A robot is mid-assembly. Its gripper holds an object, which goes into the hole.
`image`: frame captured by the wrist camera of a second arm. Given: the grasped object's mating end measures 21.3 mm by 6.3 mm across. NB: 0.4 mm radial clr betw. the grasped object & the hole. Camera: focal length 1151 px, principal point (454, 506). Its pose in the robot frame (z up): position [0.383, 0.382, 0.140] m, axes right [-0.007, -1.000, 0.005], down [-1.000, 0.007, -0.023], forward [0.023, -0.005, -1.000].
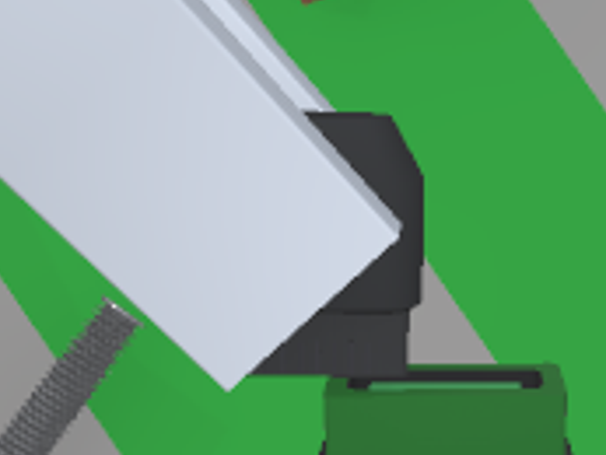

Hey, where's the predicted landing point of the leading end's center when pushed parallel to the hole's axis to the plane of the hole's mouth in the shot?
(312, 387)
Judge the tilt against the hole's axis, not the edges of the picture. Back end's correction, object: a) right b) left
b
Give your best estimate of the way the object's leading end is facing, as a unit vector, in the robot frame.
[-0.91, 0.03, -0.42]
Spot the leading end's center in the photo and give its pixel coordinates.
(311, 368)
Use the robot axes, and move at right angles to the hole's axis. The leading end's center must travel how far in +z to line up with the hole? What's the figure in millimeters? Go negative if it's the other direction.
-2.6
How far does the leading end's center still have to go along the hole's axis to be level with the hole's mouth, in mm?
2.2 mm
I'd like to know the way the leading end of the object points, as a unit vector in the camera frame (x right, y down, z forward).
[-0.03, 0.91, 0.40]
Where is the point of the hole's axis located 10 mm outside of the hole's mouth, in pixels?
(444, 291)
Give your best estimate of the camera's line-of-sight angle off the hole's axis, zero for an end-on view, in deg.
72 degrees
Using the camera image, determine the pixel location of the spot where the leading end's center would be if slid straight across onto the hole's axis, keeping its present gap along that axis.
(445, 360)
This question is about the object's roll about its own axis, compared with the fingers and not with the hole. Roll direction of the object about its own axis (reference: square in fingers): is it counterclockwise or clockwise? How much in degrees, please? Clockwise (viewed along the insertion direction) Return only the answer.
Counterclockwise, 1 degree
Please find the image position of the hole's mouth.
(445, 379)
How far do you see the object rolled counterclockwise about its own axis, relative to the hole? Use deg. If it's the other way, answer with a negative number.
1
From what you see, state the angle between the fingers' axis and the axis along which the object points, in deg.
43 degrees
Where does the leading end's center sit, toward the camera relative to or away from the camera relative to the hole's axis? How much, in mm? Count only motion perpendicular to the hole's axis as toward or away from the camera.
Toward, 1.9 mm
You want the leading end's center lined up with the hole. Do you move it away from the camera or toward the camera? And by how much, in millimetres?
Away, 1.9 mm
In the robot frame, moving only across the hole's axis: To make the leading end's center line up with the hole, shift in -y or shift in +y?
-y
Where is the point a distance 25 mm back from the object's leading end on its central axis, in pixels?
(306, 131)
